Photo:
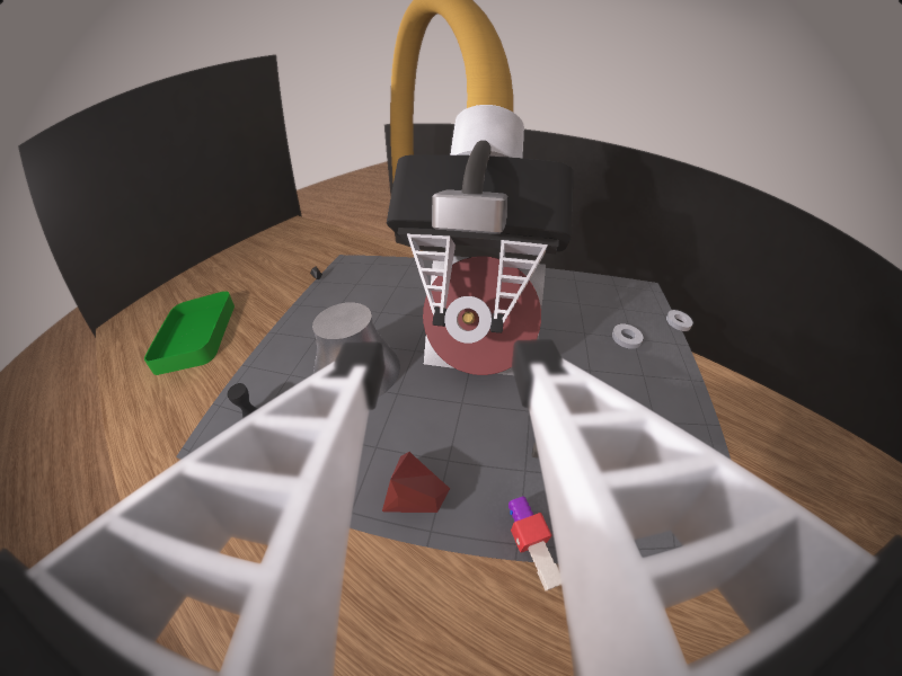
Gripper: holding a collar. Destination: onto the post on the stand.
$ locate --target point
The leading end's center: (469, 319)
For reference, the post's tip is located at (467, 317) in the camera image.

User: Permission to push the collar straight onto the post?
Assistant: Yes. It's lined up and straight, so guide it straight on.
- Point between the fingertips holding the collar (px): (467, 329)
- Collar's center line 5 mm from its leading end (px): (468, 319)
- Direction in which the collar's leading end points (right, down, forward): [0.18, -0.09, 0.98]
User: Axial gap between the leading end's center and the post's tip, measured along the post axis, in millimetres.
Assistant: Can't tell exactly from nearly end-on: probably 0 to 25 mm. A side view would settle it.
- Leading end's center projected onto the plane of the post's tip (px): (469, 319)
